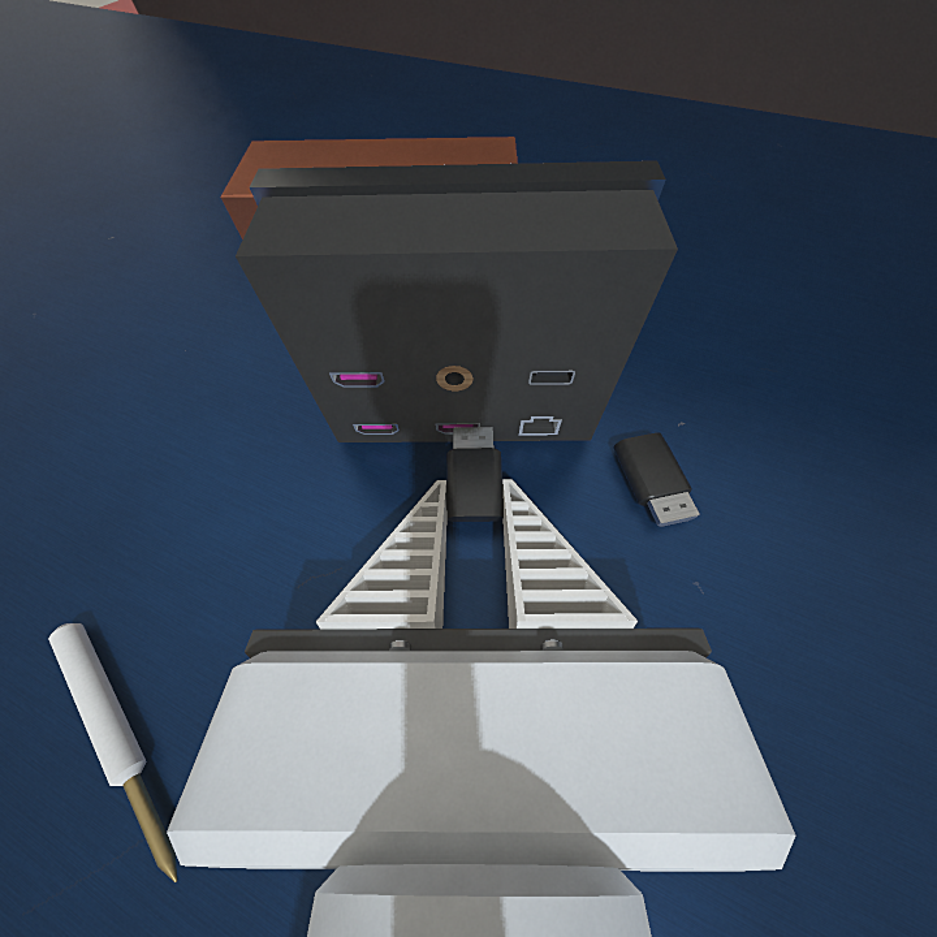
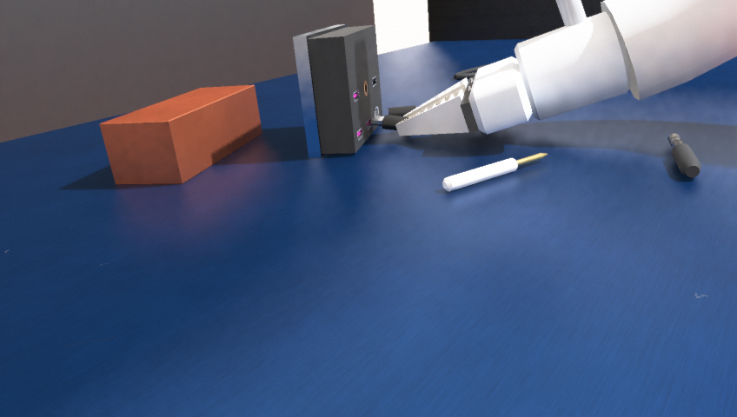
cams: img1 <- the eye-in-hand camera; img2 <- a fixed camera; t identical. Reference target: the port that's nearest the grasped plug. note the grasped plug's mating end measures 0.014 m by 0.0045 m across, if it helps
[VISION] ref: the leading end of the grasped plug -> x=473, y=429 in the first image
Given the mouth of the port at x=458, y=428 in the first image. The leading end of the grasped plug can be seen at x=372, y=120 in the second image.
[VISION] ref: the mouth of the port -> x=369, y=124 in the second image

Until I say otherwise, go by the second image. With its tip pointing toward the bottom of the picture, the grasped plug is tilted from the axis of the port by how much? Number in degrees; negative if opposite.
-8
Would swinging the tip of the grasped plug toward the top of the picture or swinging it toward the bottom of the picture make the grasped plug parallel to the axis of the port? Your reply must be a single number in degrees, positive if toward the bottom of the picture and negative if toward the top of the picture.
+8
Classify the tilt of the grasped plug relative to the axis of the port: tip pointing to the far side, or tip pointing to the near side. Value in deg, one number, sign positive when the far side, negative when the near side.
-3
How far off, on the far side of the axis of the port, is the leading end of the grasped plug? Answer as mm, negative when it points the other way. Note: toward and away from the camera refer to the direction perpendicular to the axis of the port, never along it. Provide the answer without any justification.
+5.1
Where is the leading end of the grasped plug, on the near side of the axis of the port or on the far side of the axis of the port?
Far side
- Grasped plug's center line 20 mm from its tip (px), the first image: x=474, y=481
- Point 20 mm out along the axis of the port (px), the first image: x=457, y=476
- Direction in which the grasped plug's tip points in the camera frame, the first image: [-0.02, -0.93, 0.36]
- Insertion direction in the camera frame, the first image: [0.00, -0.87, 0.49]
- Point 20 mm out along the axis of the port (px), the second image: x=395, y=123
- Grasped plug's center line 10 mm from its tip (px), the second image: x=385, y=121
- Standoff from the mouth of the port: 1.6 mm
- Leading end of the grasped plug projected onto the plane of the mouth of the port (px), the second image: x=370, y=120
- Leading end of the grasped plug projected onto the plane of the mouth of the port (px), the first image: x=473, y=426
